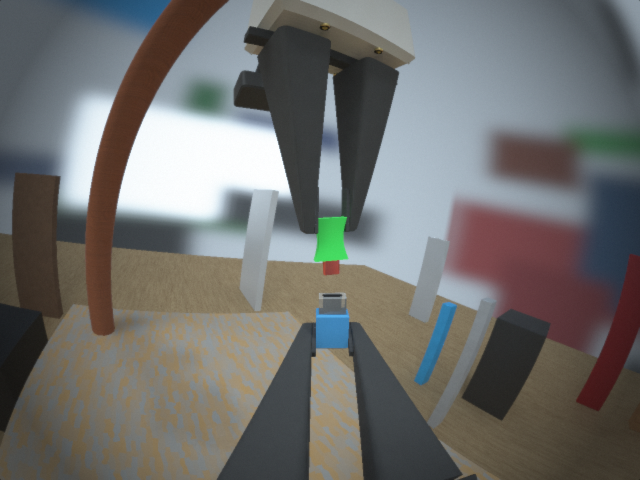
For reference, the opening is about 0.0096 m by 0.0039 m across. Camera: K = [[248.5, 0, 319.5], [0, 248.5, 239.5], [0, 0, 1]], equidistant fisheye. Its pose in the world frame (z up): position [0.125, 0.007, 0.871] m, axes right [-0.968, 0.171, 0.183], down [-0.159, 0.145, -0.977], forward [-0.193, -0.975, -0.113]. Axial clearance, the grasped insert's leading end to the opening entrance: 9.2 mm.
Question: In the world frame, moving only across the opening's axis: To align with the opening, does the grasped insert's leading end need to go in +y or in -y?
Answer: +y

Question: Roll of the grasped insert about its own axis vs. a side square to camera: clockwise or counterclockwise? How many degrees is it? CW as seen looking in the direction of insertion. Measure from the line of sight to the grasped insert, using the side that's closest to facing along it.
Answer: Can't tell exactly from this view: probably between 10 degrees clockwise and 19 degrees counterclockwise. I'd look again from closer, or from another side.

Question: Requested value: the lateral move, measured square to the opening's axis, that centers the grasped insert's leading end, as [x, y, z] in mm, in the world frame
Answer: [1.0, 6.9, -0.2]

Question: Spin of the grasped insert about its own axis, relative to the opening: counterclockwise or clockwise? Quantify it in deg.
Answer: Hard to tell from this view: somewhere between 2 degrees clockwise and 26 degrees counterclockwise. A closer look or another angle would help.

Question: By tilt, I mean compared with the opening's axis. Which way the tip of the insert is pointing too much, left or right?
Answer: It points too much to the right.

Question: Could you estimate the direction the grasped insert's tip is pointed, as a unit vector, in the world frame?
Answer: [-0.24, 0.01, -0.97]

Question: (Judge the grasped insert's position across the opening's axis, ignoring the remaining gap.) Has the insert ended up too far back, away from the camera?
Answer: Yes

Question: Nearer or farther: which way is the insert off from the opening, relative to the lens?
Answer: Farther

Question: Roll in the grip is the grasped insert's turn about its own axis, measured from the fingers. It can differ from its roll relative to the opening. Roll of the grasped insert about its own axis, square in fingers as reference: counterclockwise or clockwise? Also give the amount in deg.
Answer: Unclear from this view: somewhere between 44 degrees clockwise and 16 degrees clockwise. A closer look or another angle would help.
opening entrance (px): (332, 295)
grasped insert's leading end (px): (331, 274)
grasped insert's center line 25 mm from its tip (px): (329, 226)
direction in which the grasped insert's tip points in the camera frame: [0.05, 0.99, 0.15]
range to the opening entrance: 12.6 cm
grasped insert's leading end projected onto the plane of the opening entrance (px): (331, 290)
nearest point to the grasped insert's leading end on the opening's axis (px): (332, 277)
